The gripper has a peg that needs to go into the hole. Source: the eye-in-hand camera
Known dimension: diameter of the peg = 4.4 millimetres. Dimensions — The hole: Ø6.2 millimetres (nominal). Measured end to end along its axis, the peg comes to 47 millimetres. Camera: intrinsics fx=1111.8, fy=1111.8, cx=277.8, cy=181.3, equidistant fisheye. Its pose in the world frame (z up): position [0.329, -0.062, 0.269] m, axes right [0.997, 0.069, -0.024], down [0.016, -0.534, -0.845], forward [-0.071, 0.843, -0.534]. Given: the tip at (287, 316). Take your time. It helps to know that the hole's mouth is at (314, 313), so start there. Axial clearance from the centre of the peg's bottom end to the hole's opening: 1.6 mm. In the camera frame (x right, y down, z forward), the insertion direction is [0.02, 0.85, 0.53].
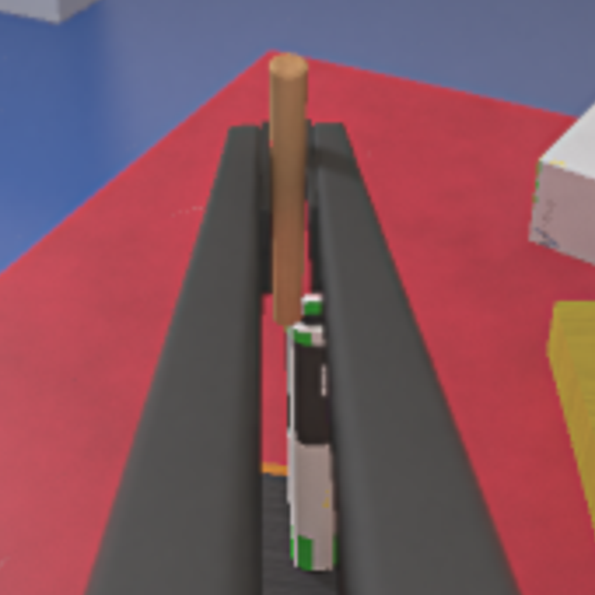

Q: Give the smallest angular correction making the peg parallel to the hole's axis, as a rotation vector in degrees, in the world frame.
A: [-14, -2, 0]

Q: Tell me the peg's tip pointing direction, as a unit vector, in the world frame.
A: [-0.04, 0.23, -0.97]

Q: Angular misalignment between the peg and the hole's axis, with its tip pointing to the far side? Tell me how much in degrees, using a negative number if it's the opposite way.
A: +14

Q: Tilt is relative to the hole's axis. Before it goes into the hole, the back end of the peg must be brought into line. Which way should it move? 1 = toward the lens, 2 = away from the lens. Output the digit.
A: 2

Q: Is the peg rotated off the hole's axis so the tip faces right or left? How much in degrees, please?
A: Left, 1 deg

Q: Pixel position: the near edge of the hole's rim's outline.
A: (315, 327)

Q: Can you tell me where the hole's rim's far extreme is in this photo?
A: (314, 300)

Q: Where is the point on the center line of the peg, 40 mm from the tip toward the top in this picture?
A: (288, 111)

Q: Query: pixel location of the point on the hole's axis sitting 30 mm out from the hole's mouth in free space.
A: (313, 137)

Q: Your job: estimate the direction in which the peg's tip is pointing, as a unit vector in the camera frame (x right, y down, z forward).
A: [0.00, 0.70, 0.72]

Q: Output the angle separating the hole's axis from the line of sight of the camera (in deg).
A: 51 deg

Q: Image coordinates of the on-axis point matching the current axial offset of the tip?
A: (314, 305)

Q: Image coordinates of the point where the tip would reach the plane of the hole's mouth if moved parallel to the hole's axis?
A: (287, 325)

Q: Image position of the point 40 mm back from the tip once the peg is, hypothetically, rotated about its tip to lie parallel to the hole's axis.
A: (281, 67)
